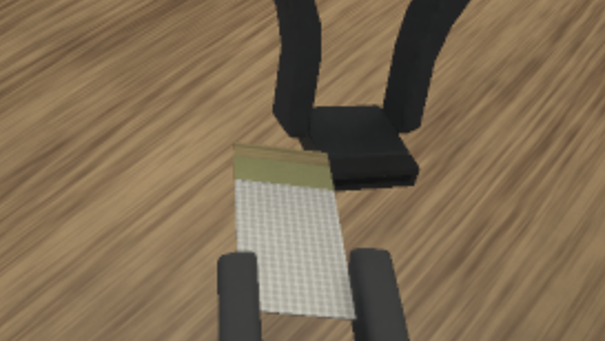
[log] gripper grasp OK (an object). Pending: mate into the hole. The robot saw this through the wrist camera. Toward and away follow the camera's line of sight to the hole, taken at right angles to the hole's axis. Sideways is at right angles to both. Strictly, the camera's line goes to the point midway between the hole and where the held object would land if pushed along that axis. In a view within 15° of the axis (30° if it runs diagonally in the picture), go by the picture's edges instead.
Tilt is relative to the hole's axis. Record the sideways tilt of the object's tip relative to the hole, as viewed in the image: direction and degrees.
Right, 11°

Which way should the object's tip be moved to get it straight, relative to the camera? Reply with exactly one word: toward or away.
toward

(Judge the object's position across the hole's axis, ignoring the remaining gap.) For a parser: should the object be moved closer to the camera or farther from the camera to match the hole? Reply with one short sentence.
It should be moved farther from the camera.

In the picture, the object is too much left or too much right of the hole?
Too much left

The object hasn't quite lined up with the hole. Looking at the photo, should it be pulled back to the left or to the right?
It should be pulled back to the right.

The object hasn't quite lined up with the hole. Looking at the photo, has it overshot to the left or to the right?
It has overshot to the left.

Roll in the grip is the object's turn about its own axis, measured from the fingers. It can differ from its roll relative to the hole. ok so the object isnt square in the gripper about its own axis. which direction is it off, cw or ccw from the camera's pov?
cw

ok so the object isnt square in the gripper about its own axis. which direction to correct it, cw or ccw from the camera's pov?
ccw
